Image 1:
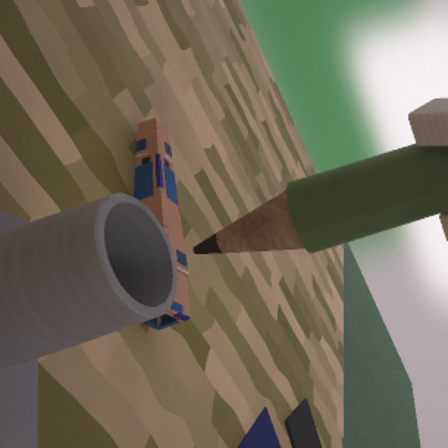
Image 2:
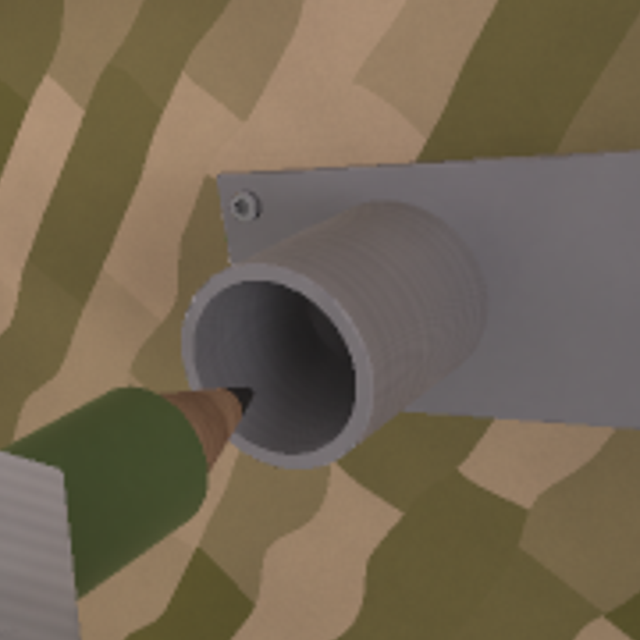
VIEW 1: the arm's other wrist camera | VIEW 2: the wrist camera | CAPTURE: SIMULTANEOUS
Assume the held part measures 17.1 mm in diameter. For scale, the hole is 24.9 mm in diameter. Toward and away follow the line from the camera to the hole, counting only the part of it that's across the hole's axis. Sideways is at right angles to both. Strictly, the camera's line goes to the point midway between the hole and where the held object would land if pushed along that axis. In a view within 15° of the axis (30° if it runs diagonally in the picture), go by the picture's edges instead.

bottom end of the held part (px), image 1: (194, 250)
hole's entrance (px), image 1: (141, 253)
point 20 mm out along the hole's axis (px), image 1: (225, 225)
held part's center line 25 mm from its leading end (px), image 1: (301, 217)
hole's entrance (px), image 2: (271, 367)
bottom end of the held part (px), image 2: (247, 392)
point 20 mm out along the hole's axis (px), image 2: (193, 415)
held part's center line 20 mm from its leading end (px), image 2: (166, 443)
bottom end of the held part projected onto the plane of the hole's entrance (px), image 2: (292, 365)
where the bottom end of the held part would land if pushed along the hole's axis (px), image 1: (143, 268)
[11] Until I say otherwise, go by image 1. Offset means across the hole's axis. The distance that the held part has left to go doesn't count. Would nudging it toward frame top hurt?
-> No
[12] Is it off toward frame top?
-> No
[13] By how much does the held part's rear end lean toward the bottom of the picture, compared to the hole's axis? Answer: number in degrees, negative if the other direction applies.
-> 2
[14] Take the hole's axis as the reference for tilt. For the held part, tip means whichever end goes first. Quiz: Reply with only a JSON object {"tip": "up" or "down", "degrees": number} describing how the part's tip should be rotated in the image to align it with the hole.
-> {"tip": "down", "degrees": 2}
